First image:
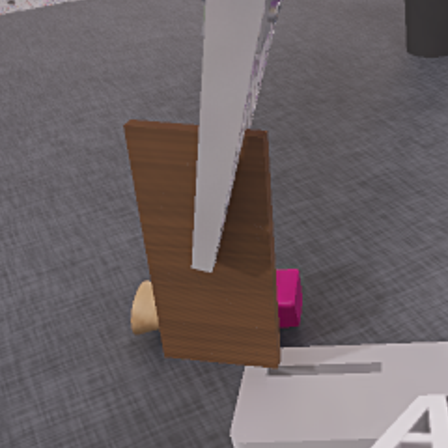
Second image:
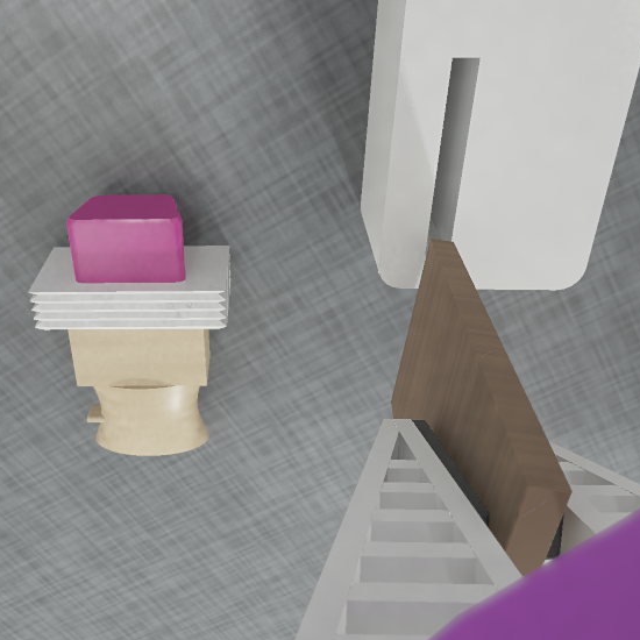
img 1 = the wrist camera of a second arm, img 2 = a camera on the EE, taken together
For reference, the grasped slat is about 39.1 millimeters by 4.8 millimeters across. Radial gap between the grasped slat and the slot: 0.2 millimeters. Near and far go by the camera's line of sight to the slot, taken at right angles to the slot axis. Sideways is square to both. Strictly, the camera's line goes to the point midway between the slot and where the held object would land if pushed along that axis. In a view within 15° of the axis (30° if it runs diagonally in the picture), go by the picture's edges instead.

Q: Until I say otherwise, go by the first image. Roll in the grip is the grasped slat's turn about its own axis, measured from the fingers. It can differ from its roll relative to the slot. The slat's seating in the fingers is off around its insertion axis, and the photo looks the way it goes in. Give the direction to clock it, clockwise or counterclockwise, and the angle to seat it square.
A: counterclockwise, 7°
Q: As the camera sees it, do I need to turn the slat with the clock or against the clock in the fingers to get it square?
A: against
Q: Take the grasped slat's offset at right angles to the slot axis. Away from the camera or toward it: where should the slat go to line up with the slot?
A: Toward it
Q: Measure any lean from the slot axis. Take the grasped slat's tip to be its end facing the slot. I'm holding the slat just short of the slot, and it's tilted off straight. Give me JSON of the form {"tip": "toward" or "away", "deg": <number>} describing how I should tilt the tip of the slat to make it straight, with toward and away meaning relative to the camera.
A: {"tip": "away", "deg": 3}
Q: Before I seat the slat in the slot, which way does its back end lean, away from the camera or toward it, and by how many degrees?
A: Away from the camera, by 3 degrees.
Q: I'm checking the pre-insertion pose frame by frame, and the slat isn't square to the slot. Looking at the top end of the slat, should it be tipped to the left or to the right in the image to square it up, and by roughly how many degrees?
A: To the left, about 6°
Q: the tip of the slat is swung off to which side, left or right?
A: left
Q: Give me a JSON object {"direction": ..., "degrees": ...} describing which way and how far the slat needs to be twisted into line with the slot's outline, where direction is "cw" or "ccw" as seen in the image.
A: {"direction": "ccw", "degrees": 6}
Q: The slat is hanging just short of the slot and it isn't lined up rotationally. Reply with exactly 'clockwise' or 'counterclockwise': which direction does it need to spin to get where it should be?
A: counterclockwise
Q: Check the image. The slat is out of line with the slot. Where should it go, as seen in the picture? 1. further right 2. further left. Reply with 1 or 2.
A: 1
